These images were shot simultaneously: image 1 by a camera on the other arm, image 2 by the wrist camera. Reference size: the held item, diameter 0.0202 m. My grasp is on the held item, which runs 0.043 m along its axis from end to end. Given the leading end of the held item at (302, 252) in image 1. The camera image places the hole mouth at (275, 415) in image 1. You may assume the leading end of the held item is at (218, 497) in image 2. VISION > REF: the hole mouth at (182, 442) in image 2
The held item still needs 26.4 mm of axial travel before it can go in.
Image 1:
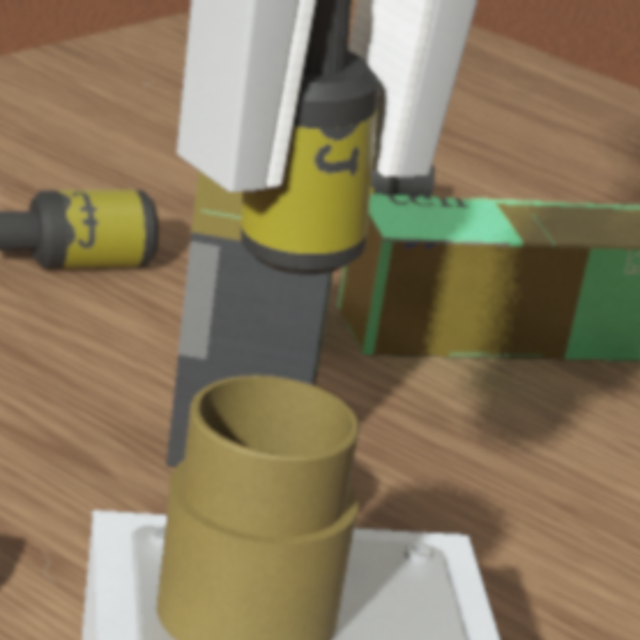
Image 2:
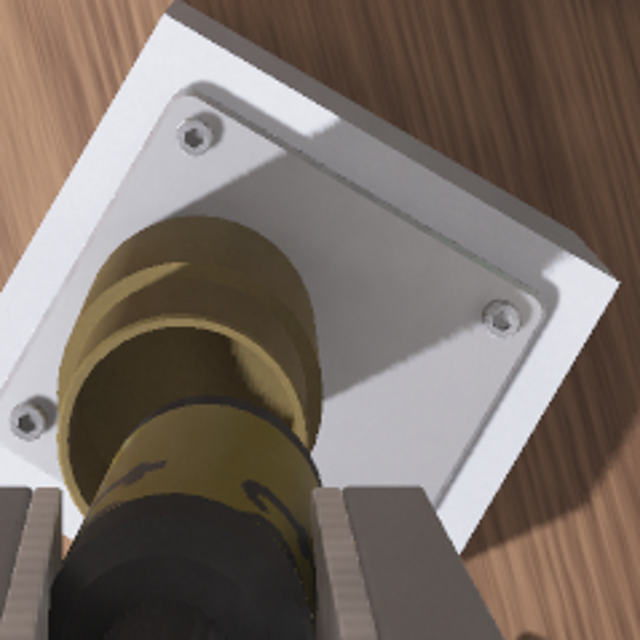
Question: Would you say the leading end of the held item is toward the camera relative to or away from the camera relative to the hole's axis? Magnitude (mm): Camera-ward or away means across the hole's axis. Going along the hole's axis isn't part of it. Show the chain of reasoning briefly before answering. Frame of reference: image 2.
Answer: Image 2: leading end at (218, 497), hole at (182, 442)
Image 1: leading end at (302, 252), hole at (275, 415)
Let g be the gap along the axis, d the offset away from image 2's camera, and s the offset to the right in image 2
s ≈ 4.1 mm
In image 2 it looks 4.2 mm out along the axis: 0.36 g + 0.93 d - 0.03 s = 4.2
In image 1 it looks 26.5 mm out along the axis: 0.88 g - 0.39 d + 0.26 s = 26.5
Solving: g = 26.4 mm, d = -5.6 mm
So: toward, 5.6 mm
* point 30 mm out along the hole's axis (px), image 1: (299, 247)
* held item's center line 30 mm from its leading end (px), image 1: (313, 71)
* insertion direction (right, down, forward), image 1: [-0.14, 0.80, 0.58]
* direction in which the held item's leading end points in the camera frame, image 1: [-0.06, 0.79, 0.61]
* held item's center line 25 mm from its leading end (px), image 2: (179, 627)
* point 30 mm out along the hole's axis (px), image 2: (164, 567)
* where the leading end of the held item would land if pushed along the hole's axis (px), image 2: (225, 398)
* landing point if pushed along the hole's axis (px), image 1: (281, 396)
